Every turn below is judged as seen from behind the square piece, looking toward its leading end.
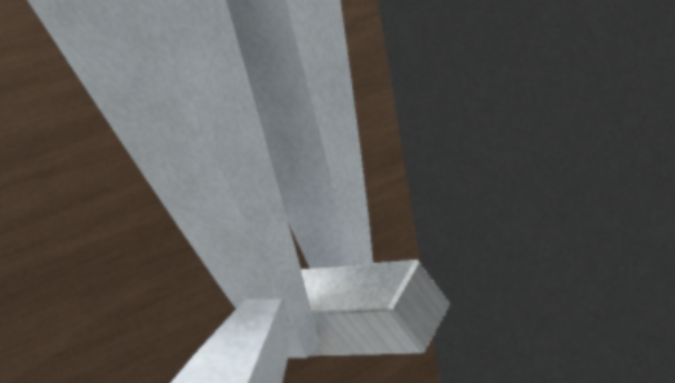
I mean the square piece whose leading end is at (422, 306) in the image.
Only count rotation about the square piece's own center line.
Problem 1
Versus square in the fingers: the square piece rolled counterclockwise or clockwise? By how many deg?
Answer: 21 degrees clockwise
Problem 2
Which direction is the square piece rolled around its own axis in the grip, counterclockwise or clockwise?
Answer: clockwise
